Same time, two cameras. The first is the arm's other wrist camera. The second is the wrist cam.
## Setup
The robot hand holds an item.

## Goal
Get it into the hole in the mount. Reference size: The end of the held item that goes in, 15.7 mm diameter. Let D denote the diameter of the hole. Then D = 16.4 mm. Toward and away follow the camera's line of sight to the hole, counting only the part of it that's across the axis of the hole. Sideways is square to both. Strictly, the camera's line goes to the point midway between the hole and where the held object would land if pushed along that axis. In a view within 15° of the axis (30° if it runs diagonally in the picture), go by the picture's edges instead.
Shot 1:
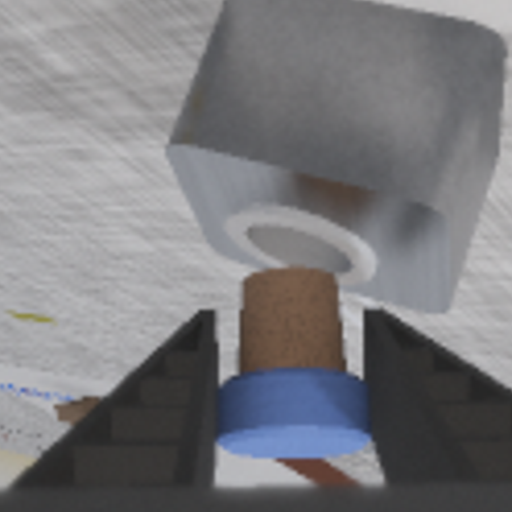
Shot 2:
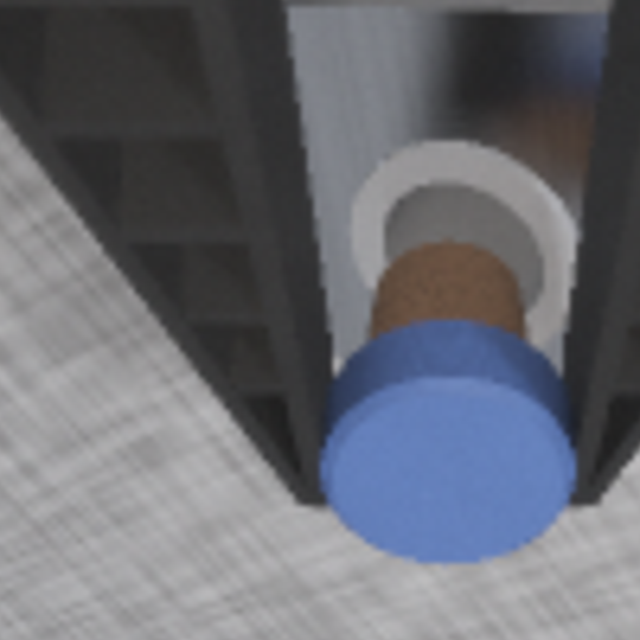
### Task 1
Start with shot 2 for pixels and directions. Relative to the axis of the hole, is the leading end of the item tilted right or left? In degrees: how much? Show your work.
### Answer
Leading end at [448, 302]
20 mm back along its center line: [448, 445]
If it were straight, that would be at [369, 435]
The difference has a component of 72.4 px right
At about 11.42 px/mm, that's 72.4 / 11.42 = 6.3 mm
Its rear end leans asin(6.3 / 20) = 18° that way, so its leading end points left
Final answer: Left, 18 deg
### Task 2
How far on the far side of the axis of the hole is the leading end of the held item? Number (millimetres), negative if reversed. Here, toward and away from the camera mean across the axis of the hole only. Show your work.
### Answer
Shot 2: leading end at [448, 302], hole at [462, 258]
Shot 1: leading end at [289, 281], hole at [298, 250]
Let g be the gap along the axis, d the offset away from shot 2's camera, and s the offset to the right in shot 2
s ≈ 1.0 mm
In shot 2 it looks 4.2 mm out along the axis: 0.65 g + 0.76 d = 4.2
In shot 1 it looks 4.9 mm out along the axis: 0.94 g + 0.31 d + 0.11 s = 4.9
Solving: g = 4.6 mm, d = 1.6 mm
Final answer: 1.6
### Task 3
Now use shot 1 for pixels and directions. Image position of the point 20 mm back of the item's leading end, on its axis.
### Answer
[293, 414]
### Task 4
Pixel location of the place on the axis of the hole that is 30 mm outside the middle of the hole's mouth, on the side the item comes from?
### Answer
[230, 439]
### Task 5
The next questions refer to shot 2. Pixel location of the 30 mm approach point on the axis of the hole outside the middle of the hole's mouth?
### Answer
[343, 457]
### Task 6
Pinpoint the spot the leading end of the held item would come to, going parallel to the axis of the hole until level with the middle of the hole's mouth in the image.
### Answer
[463, 276]
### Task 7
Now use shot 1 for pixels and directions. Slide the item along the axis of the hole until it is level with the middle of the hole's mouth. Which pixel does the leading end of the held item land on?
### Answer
[299, 255]
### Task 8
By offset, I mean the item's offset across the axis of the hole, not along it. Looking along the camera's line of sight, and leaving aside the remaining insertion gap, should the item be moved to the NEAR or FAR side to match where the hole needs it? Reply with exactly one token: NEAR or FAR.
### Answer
NEAR
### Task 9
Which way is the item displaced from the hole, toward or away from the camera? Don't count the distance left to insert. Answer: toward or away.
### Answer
away
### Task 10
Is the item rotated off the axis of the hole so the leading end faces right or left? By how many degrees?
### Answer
Left, 20 deg
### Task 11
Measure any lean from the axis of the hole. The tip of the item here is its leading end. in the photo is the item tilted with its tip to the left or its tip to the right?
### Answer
left
